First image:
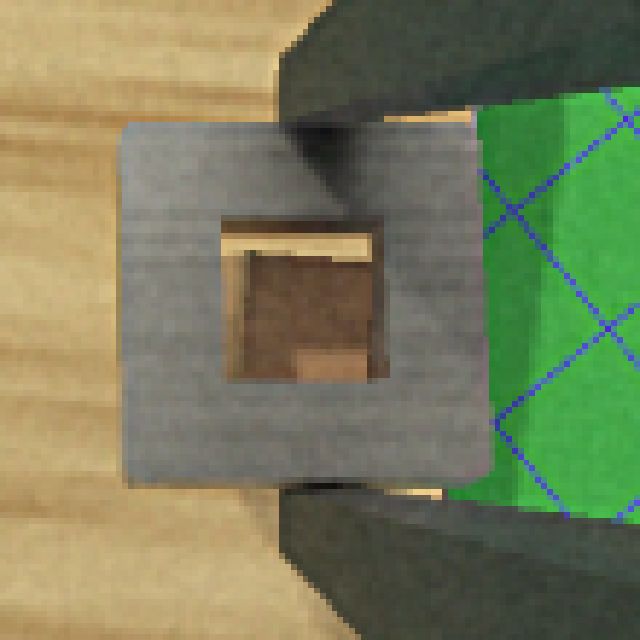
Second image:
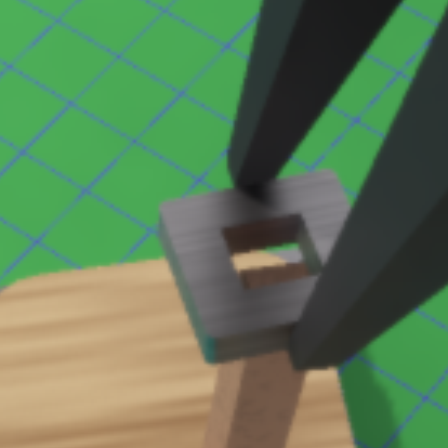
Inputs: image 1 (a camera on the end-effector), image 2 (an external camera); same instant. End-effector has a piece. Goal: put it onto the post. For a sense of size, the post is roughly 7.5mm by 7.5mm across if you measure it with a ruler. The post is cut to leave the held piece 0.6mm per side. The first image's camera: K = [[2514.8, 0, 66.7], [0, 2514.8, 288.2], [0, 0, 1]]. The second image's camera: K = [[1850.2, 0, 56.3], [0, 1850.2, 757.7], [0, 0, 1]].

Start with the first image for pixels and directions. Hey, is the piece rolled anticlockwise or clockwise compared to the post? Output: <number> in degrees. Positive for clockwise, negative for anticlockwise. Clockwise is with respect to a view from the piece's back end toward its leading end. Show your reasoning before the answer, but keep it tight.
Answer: Across its leading end, its midline runs from (116, 313) to (468, 312)
Matched to the post, that would run from (116, 299) to (468, 327)
So it's rolled about 5° anticlockwise
Final answer: -5
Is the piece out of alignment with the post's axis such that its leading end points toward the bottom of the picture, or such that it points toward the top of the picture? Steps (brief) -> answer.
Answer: Leading end at (293, 313)
10 mm back along its center line: (321, 278)
If it were straight, that would be at (321, 313)
The difference has a component of 35.6 px toward the top of the picture
At about 19.58 px/mm, that's 35.6 / 19.58 = 1.8 mm
Its back end leans asin(1.8 / 10) = 10° that way, so its leading end points toward the bottom of the picture
Final answer: Down
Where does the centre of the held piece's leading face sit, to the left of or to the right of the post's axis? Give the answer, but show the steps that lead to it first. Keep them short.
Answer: Leading end at (293, 313), post at (312, 323)
Gap along the axis ≈ 1.9 mm
Pushed straight on, it lands at (288, 313)
Its miss has a component of 24.0 px to the left
Scale that way ≈ 17.82 px/mm
Offset = 24.0 / 17.82 = 1.3 mm
Final answer: Left
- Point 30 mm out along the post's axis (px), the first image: (414, 328)
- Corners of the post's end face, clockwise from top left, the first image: (259, 260), (374, 270), (365, 386), (249, 377)
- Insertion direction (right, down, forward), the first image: [-0.05, 0.01, 1.00]
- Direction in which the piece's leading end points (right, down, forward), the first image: [-0.05, 0.19, 0.98]
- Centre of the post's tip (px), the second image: (280, 293)
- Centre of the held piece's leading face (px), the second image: (269, 280)
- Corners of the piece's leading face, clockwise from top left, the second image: (155, 232), (328, 197), (387, 330), (206, 368)
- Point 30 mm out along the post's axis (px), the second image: (326, 109)
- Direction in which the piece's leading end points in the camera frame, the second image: [0.02, 0.48, 0.88]
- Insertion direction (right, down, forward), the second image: [-0.02, 0.32, 0.95]
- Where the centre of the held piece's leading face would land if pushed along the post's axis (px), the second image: (267, 290)
